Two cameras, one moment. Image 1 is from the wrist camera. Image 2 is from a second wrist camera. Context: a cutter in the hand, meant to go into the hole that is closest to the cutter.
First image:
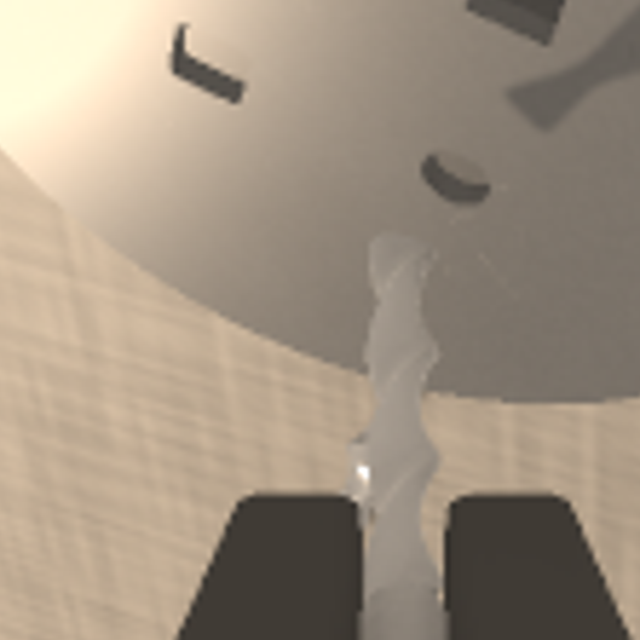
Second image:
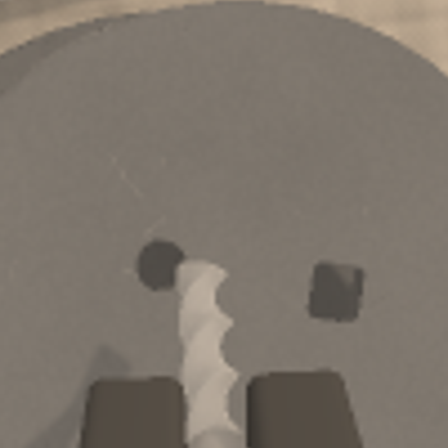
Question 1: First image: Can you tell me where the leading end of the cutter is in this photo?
[403, 248]

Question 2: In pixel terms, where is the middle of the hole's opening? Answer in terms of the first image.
[455, 178]

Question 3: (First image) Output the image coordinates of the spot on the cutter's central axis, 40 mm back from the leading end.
[403, 629]

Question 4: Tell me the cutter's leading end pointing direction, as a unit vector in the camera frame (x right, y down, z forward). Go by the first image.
[0.00, -0.50, 0.87]

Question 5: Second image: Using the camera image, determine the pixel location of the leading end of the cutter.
[201, 272]

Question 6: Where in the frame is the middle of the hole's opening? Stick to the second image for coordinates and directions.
[161, 265]

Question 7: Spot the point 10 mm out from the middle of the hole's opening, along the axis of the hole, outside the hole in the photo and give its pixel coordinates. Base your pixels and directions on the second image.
[205, 271]

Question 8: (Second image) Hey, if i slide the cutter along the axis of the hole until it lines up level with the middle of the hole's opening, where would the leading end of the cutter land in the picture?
[168, 267]

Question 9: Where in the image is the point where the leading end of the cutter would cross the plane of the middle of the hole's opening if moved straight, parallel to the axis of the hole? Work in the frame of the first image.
[446, 173]

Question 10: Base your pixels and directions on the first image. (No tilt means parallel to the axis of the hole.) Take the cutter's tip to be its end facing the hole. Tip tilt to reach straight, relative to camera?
24° toward the camera.

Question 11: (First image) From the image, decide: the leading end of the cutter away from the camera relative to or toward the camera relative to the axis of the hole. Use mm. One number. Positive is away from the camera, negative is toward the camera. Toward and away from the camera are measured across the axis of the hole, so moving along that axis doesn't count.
0.0

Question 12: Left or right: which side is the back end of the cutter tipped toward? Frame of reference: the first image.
Right

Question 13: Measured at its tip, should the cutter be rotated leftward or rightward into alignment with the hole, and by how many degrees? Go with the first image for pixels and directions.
Rightward, 15°

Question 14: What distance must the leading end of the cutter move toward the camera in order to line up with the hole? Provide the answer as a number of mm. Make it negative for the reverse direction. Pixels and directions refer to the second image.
+0.7

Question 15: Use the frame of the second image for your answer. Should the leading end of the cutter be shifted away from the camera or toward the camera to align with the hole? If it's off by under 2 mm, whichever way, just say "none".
none
